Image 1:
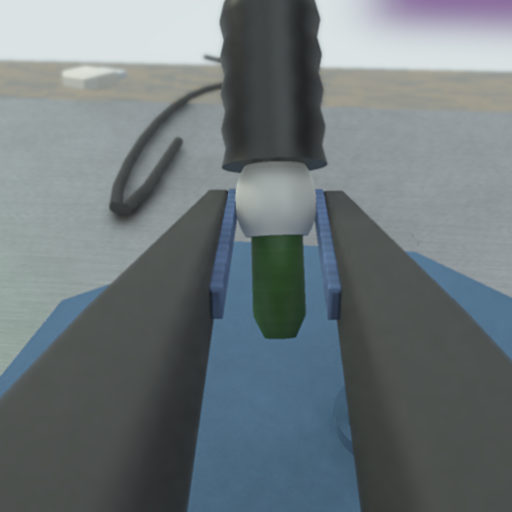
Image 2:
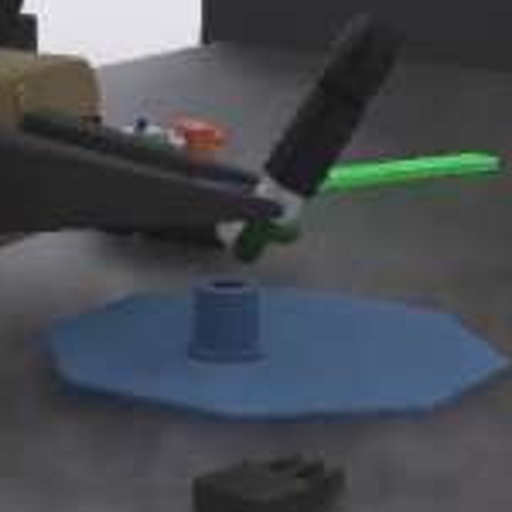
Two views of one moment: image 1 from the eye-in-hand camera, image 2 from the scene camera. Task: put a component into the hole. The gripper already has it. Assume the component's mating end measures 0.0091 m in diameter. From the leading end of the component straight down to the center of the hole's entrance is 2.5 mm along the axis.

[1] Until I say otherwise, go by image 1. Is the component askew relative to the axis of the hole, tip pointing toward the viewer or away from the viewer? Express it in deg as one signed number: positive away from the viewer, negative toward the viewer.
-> -28.6
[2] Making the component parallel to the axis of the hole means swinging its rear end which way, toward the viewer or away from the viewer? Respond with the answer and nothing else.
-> Toward
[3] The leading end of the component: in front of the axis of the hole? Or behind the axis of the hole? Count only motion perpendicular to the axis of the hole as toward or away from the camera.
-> In front
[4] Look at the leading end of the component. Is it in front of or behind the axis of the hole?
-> In front
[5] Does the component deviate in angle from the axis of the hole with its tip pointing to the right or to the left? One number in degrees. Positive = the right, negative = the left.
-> 5.9
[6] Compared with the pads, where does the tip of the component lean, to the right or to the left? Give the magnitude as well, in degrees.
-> 2.3° right
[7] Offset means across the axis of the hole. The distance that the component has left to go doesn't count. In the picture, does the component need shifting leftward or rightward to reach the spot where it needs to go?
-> It needs shifting rightward.
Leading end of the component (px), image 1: [280, 337]
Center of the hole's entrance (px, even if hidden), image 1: [402, 331]
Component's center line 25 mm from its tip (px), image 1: [275, 190]
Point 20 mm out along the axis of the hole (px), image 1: [411, 230]
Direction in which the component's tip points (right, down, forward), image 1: [0.03, 0.98, -0.17]
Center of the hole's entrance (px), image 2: [227, 284]
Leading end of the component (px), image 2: [241, 258]
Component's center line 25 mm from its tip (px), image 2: [282, 191]
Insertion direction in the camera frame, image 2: [-0.03, 0.95, 0.30]
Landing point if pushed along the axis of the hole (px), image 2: [240, 267]
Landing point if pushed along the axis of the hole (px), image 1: [280, 349]
